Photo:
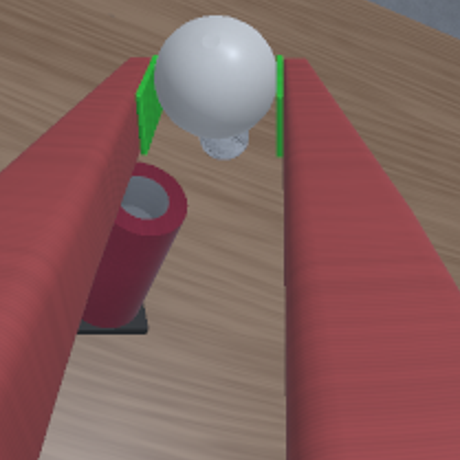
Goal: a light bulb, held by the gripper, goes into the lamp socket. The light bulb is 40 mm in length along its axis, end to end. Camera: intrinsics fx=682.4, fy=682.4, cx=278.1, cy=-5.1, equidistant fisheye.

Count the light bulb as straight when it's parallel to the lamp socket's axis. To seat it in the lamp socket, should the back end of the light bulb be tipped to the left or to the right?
right
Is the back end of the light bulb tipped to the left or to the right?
left
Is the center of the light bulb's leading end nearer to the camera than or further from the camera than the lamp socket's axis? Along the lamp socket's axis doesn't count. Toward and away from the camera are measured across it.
Further
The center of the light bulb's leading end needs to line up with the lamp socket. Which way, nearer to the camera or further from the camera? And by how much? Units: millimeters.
15.5 mm nearer
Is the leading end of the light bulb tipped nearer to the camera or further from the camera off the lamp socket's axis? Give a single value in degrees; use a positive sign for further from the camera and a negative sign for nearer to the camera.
23
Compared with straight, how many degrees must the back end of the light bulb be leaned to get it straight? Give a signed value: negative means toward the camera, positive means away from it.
+23°
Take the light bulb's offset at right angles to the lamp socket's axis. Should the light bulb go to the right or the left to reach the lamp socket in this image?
The left
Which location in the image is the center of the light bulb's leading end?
(224, 139)
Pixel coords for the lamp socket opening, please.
(142, 197)
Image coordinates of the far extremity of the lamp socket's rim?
(151, 179)
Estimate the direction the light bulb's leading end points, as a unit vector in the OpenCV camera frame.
[0.00, 0.64, 0.76]
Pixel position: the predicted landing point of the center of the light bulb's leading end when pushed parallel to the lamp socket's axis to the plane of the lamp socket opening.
(206, 175)
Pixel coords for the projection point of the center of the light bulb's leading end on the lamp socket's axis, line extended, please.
(158, 160)
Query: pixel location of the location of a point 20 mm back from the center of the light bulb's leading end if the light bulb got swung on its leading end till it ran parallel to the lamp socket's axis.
(254, 79)
